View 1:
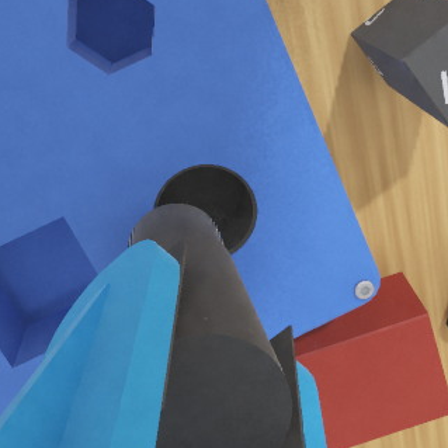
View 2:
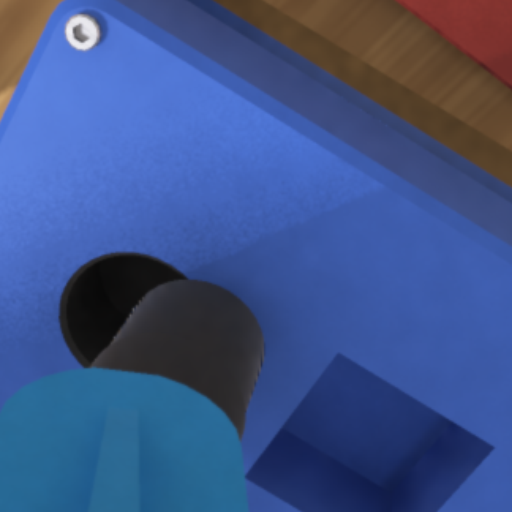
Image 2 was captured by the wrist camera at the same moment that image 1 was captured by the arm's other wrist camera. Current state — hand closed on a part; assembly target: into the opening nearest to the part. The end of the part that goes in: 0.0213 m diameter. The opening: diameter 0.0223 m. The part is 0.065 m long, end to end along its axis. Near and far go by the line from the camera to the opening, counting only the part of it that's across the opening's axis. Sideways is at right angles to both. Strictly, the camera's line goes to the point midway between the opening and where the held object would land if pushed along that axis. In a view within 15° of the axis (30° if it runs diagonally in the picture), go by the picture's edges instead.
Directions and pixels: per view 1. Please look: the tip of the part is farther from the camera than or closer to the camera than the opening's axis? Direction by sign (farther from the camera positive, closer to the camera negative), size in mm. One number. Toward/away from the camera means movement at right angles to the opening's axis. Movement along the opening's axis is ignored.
6

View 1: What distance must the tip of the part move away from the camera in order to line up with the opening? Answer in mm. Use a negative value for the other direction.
-6

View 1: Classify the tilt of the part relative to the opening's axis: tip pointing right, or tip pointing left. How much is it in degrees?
1° left

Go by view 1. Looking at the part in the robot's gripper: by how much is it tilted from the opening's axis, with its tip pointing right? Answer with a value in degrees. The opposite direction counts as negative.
-1

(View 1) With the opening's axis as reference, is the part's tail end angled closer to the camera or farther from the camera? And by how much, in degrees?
2° closer

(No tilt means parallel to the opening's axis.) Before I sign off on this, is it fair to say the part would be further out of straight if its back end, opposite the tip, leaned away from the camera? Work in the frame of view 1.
No

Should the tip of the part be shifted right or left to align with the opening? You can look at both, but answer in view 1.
Right

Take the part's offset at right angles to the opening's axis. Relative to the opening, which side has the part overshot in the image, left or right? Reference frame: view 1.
Left
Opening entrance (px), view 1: [205, 214]
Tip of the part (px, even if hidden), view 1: [175, 246]
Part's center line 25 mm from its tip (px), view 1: [182, 292]
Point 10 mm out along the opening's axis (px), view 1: [210, 230]
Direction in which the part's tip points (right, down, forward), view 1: [-0.19, -0.24, 0.95]
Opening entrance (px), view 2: [133, 324]
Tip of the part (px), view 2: [197, 340]
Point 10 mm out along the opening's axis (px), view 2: [116, 354]
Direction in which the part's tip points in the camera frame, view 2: [0.21, -0.40, 0.89]
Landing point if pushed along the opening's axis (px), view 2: [197, 338]
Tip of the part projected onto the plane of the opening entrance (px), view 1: [175, 245]
